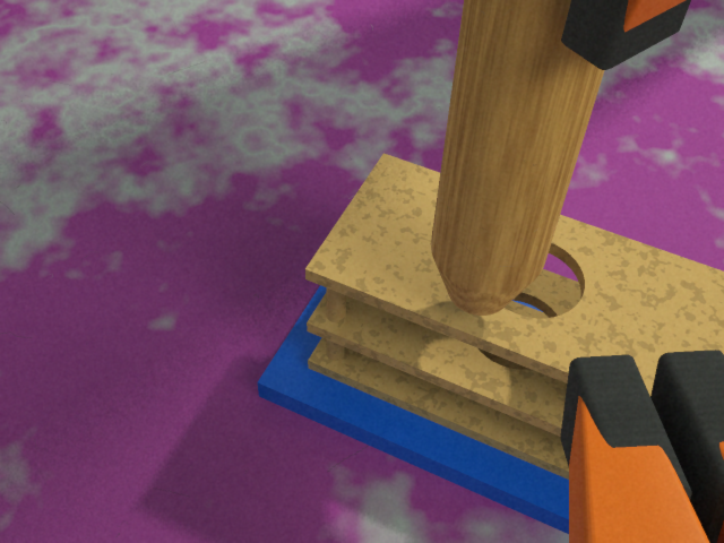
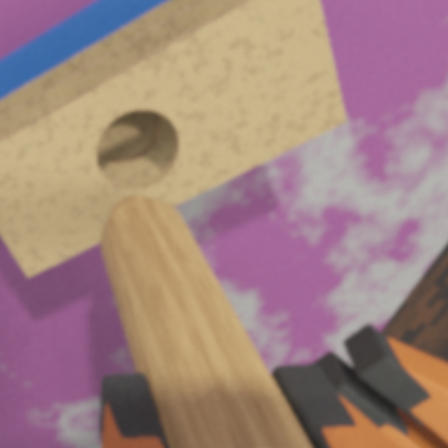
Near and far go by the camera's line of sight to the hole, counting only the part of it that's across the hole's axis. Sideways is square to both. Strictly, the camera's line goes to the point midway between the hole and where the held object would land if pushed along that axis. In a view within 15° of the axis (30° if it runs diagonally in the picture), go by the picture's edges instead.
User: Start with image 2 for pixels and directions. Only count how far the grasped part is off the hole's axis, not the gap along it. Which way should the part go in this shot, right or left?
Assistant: It should go right.

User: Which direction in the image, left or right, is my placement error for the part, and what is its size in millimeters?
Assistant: Left, 9 mm

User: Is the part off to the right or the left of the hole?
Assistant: It's off to the left.

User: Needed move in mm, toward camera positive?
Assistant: 15 mm

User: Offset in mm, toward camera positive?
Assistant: -15 mm
